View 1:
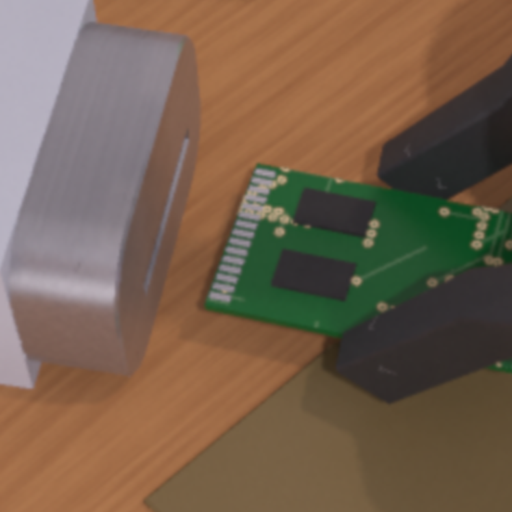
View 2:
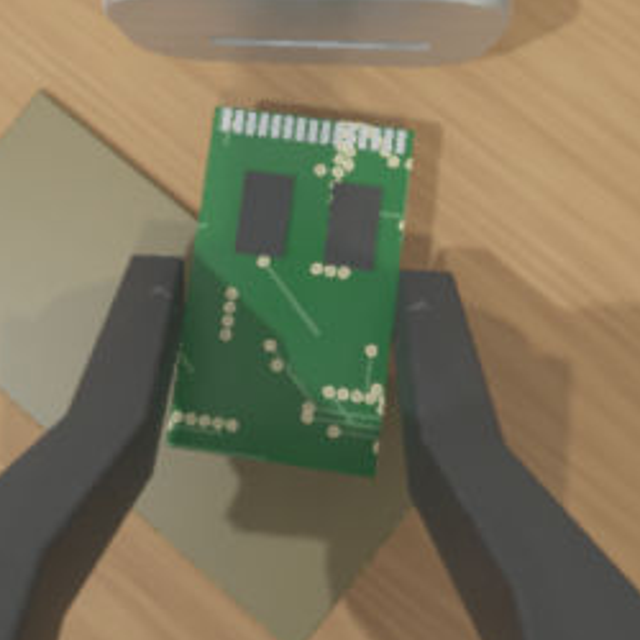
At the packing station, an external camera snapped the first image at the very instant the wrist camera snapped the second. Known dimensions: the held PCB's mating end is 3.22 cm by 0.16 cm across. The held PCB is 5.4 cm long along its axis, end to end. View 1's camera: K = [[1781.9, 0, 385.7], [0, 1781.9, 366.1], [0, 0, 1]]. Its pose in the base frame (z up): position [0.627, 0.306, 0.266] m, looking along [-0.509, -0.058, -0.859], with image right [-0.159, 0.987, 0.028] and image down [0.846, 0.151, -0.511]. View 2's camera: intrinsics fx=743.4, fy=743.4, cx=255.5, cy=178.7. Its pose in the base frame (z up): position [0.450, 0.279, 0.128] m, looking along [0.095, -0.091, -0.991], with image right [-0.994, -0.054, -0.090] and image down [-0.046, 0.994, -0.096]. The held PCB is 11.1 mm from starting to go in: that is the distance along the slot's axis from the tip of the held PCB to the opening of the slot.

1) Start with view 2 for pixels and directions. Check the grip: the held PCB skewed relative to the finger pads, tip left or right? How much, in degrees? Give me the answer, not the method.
right, 4.6 deg

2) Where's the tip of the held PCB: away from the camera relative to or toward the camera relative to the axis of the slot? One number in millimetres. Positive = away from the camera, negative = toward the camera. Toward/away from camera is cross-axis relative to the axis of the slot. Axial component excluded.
4.6

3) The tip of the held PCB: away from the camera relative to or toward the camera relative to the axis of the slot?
away

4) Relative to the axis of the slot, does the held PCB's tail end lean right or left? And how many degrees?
left, 4.6 deg

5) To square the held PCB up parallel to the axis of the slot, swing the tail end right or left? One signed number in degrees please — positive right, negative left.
4.6
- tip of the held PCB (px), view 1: (231, 234)
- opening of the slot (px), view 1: (167, 209)
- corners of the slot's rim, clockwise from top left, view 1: (187, 130), (188, 138), (146, 291), (145, 283)
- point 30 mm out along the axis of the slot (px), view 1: (338, 234)
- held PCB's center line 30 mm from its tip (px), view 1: (398, 268)
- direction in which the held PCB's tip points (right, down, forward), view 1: [-0.97, -0.20, 0.12]
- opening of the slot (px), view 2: (317, 43)
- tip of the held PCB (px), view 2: (314, 118)
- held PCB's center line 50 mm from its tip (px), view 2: (272, 435)
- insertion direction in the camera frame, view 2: [0.05, -0.99, 0.09]
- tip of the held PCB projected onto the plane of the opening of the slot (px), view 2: (317, 51)
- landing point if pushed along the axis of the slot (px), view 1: (169, 225)

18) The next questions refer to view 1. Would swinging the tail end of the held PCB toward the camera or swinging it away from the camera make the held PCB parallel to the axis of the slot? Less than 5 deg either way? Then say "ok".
ok

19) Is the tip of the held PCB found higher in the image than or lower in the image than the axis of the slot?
lower

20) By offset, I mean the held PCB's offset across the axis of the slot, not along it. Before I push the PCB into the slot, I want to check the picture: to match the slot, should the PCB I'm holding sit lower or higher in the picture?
higher

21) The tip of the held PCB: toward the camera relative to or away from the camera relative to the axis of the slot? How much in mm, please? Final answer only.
away, 3.7 mm

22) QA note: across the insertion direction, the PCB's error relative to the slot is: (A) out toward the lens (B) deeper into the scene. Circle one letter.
B
